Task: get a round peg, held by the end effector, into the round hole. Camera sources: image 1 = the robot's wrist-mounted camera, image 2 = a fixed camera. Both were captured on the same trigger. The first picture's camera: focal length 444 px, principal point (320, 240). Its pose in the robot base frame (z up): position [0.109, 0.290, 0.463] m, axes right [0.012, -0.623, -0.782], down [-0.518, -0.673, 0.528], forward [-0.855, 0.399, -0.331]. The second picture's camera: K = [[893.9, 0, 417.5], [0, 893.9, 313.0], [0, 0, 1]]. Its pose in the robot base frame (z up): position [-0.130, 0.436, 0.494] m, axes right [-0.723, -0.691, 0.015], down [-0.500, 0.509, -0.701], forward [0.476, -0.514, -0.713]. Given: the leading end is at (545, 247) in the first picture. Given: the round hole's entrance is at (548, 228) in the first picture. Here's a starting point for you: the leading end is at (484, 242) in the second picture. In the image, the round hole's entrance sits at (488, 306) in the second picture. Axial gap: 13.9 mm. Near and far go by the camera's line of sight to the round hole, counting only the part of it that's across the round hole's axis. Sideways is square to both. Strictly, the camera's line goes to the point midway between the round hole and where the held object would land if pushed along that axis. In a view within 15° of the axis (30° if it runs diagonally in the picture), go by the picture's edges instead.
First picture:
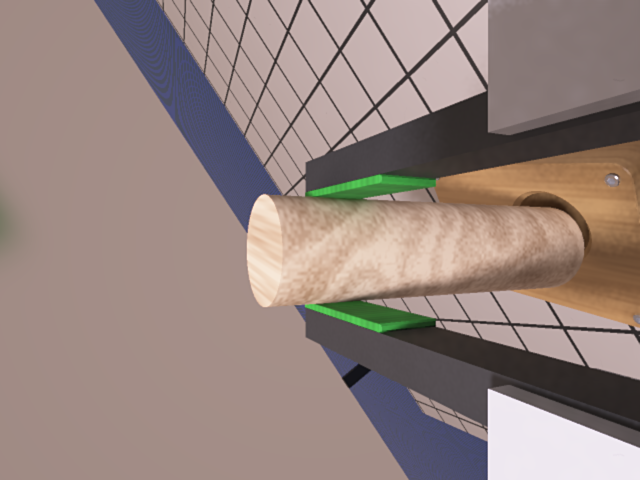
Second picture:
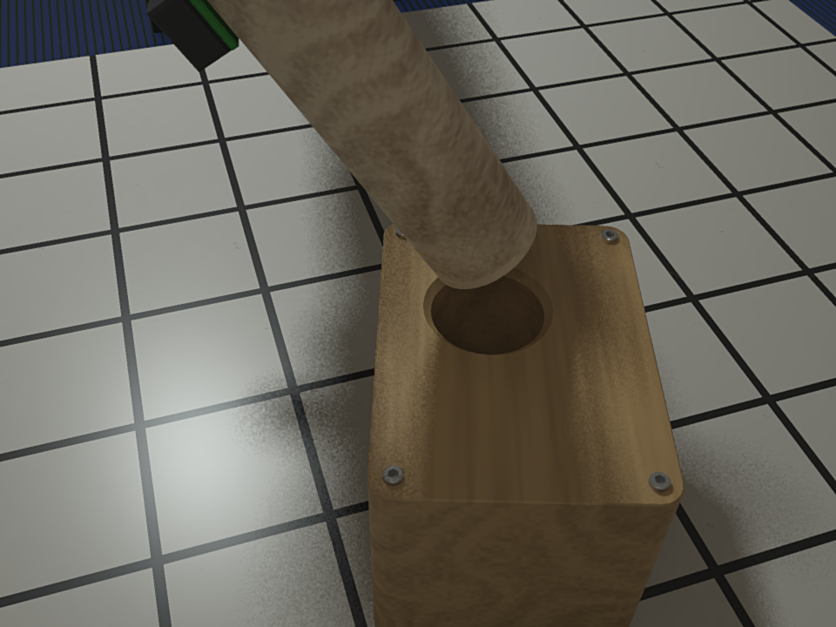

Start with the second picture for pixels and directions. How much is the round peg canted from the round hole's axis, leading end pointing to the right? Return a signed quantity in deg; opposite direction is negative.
31.4

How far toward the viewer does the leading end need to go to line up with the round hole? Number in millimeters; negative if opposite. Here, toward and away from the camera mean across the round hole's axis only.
8.3

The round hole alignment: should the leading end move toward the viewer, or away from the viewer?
Toward

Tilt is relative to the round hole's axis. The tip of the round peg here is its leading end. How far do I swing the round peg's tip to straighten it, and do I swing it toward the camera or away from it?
6.6°, toward the camera

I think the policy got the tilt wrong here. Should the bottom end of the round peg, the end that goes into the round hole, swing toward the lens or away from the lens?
toward

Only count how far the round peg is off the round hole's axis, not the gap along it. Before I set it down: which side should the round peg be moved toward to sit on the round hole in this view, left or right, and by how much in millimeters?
Right, 2.4 millimeters

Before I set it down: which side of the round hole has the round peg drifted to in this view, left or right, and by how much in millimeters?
Left, 2.4 millimeters
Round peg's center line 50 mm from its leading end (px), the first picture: (435, 248)
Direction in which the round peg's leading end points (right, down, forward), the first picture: [0.90, 0.00, 0.43]
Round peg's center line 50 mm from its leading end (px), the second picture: (374, 95)
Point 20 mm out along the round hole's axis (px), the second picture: (494, 247)
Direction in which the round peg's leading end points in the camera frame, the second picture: [0.52, 0.57, 0.64]
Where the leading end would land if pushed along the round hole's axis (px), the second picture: (480, 283)
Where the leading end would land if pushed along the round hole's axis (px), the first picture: (568, 227)

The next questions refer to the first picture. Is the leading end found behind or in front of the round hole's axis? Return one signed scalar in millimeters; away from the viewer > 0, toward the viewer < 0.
-7.4
